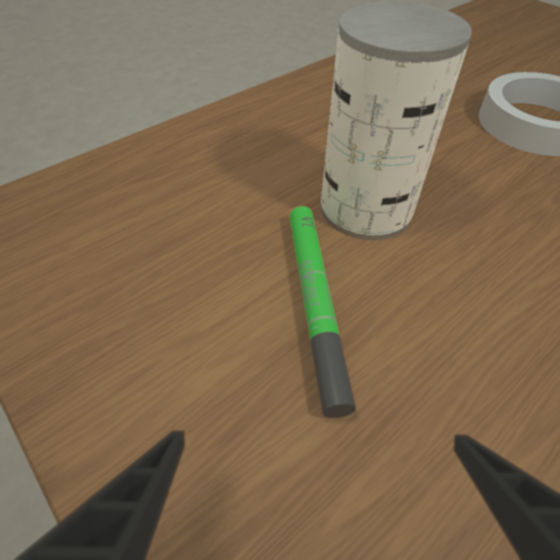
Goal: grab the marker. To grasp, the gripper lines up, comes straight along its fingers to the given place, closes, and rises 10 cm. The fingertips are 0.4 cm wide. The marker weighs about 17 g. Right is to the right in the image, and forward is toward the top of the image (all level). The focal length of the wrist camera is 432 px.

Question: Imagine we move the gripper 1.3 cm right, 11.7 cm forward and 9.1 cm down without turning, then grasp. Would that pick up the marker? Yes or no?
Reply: Yes
